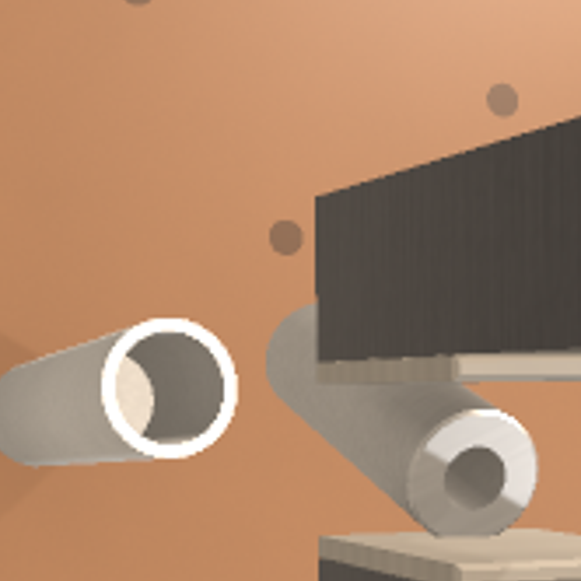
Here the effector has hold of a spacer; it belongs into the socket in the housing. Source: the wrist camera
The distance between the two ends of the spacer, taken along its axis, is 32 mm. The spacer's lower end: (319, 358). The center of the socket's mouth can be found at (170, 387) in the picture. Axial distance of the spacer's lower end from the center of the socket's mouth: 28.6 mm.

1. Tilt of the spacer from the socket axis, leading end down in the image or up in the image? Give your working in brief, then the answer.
Leading end at (319, 358)
30 mm back along its center line: (465, 471)
If it were straight, that would be at (479, 326)
The difference has a component of 140.0 px down in the image
At about 15.09 px/mm, that's 140.0 / 15.09 = 9.3 mm
Its rear end leans asin(9.3 / 30) = 18° that way, so its leading end points up in the image
=> up

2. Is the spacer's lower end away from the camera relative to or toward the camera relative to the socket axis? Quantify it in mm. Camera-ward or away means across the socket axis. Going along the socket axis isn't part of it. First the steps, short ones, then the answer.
Leading end at (319, 358), socket at (170, 387)
Gap along the axis ≈ 28.6 mm
Pushed straight in, it lands at (216, 378)
Its miss has a component of 46.9 px away from the camera
Scale that way ≈ 9.92 px/mm
Offset = 46.9 / 9.92 = 4.7 mm
=> away, 4.7 mm

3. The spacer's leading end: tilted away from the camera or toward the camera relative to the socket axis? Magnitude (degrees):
away, 5°
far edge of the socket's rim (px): (223, 377)
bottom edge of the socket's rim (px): (181, 443)
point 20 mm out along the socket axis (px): (233, 375)
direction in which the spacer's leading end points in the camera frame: [-0.28, -0.27, 0.92]
